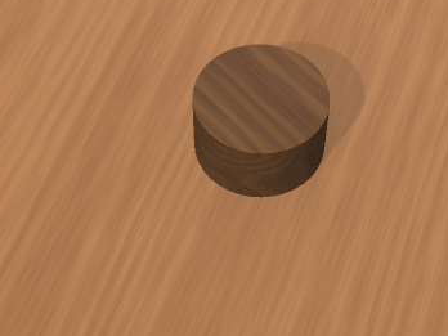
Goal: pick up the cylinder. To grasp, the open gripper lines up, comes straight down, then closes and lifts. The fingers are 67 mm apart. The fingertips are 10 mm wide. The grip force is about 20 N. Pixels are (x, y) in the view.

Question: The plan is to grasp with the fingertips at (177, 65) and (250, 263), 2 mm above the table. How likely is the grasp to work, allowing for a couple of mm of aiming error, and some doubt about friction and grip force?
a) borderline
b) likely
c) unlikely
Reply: a
